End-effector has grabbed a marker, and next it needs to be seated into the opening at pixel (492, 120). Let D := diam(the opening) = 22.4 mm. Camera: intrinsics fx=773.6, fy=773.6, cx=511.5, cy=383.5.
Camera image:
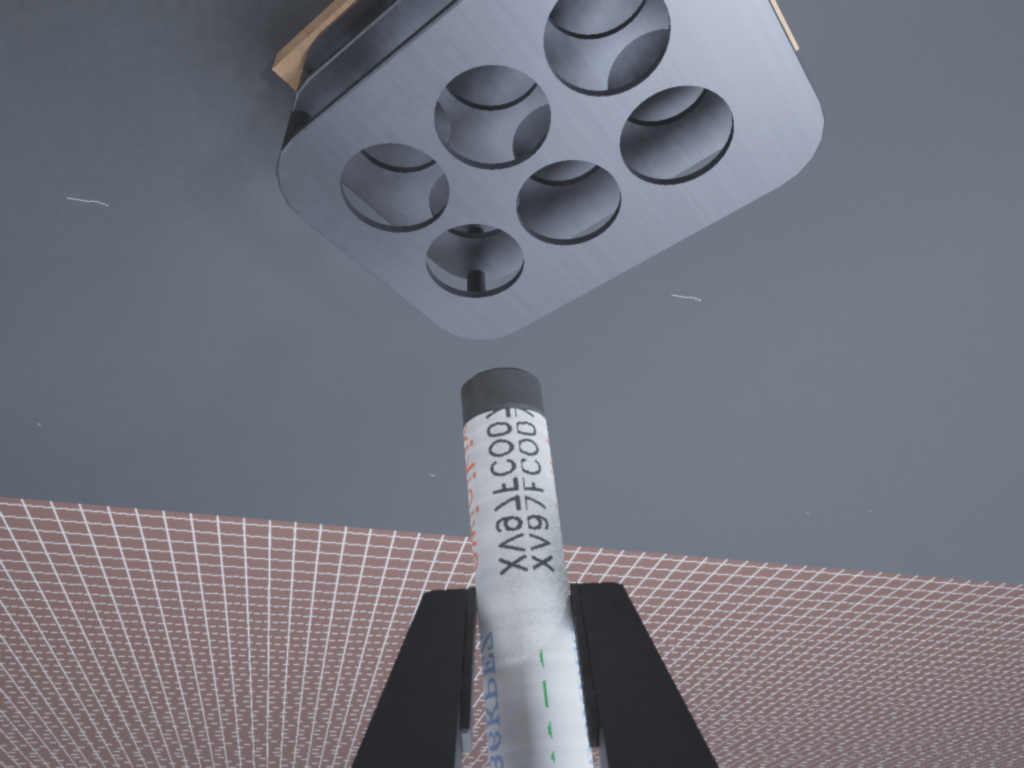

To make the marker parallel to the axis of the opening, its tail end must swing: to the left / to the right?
Left

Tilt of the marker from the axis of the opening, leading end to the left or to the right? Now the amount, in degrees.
Left, 4°

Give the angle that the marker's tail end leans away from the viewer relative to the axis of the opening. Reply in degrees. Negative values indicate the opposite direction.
10

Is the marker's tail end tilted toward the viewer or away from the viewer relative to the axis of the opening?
Away

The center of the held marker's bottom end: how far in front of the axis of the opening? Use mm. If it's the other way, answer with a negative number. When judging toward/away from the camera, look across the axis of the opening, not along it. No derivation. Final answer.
-26

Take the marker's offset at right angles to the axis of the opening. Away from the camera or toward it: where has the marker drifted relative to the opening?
Away from it

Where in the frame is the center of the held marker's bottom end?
(500, 385)

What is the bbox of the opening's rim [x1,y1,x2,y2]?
[434, 64, 551, 169]

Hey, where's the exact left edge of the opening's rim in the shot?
(434, 122)

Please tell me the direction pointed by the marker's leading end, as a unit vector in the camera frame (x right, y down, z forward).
[-0.10, -0.87, 0.49]

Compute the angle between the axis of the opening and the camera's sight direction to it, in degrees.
32°

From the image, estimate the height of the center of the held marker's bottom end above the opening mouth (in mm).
44 mm

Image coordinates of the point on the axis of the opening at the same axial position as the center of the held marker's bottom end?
(497, 278)

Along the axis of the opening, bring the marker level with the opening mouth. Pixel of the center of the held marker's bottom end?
(495, 228)
